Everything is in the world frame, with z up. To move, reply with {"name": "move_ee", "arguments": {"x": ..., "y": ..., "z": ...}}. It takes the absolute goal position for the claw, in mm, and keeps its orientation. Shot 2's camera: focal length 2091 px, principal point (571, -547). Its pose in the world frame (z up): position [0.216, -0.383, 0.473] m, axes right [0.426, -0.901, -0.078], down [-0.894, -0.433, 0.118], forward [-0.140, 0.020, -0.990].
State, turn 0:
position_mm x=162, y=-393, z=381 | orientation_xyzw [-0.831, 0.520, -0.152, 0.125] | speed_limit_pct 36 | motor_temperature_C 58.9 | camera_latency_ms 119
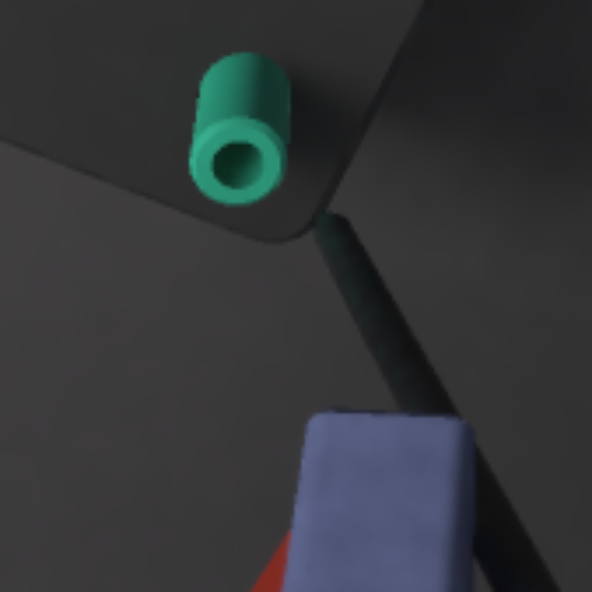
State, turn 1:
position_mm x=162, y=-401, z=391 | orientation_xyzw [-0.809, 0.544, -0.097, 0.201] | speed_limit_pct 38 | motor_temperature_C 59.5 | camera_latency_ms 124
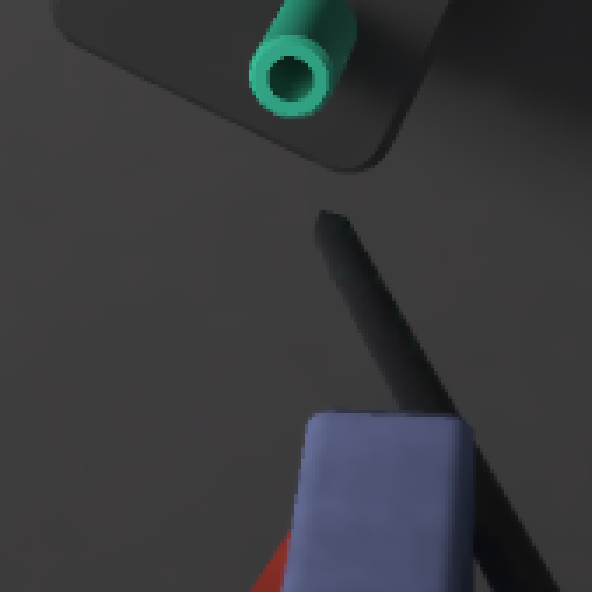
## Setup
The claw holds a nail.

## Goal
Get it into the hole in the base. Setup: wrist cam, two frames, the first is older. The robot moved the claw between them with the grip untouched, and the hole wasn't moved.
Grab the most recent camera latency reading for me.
124 ms
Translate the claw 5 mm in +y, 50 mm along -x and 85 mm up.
{"name": "move_ee", "arguments": {"x": 112, "y": -396, "z": 476}}
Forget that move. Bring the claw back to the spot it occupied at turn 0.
{"name": "move_ee", "arguments": {"x": 162, "y": -393, "z": 381}}
